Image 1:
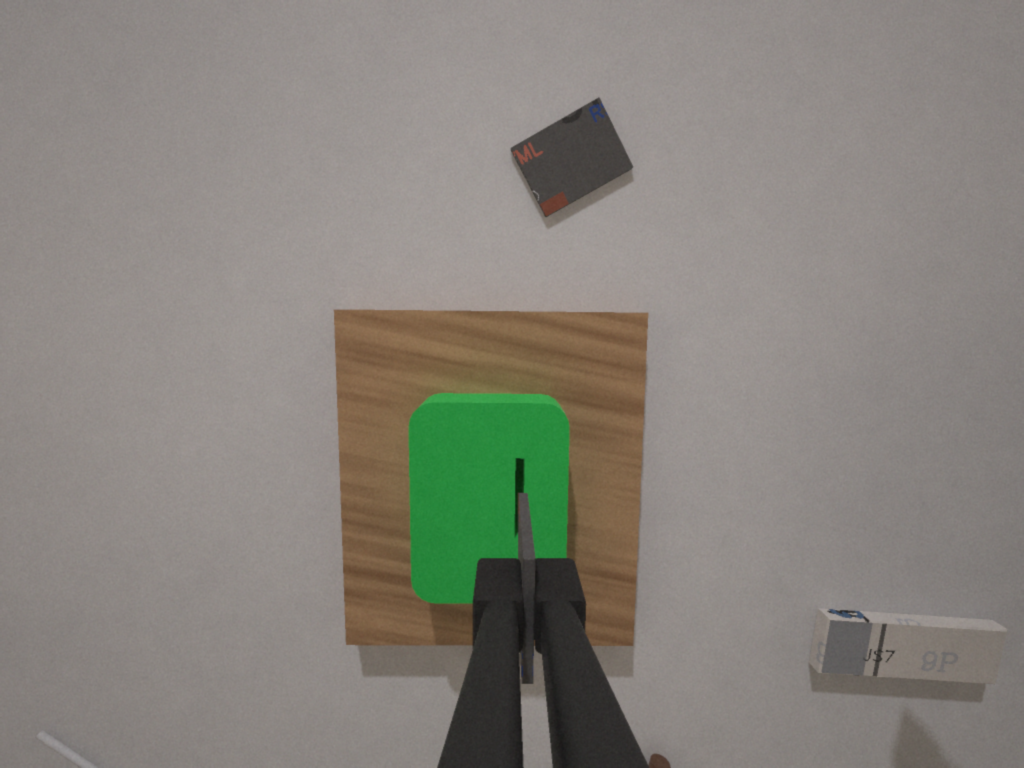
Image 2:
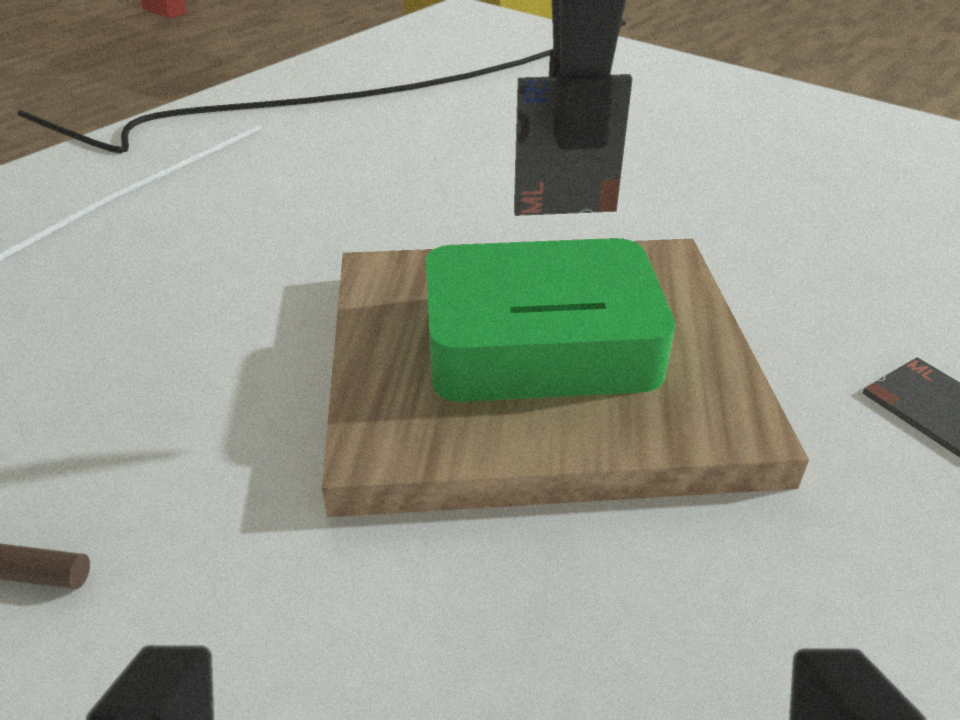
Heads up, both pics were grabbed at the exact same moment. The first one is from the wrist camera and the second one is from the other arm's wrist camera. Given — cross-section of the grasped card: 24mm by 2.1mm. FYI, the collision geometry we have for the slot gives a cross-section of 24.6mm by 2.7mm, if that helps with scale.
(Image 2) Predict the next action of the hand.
It's lined up and straight, so slide it straight in.
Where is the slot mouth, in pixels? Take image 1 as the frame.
[519, 498]
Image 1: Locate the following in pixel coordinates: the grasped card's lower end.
[522, 541]
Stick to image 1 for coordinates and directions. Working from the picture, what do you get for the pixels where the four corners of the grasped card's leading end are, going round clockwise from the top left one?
[518, 492], [527, 492], [526, 588], [517, 588]
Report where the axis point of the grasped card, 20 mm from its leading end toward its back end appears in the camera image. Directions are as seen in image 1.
[525, 586]
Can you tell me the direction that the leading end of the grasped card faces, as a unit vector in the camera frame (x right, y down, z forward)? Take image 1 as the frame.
[-0.01, -0.13, 0.99]
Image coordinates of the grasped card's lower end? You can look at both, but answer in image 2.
[565, 211]
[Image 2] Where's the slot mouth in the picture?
[558, 307]
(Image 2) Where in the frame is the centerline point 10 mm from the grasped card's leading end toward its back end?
[568, 173]
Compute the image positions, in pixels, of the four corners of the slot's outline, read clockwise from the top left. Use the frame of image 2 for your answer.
[509, 306], [604, 302], [606, 308], [510, 313]
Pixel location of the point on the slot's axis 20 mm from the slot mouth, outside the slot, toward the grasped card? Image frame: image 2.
[563, 240]
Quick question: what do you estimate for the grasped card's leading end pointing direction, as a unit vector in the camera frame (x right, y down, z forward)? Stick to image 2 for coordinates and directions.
[0.00, 0.76, 0.64]
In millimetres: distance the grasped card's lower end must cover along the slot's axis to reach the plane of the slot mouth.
28 mm
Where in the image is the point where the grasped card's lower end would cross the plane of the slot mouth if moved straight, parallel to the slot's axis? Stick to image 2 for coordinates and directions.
[557, 307]
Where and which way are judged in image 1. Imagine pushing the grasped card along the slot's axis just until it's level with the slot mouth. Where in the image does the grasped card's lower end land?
[519, 499]
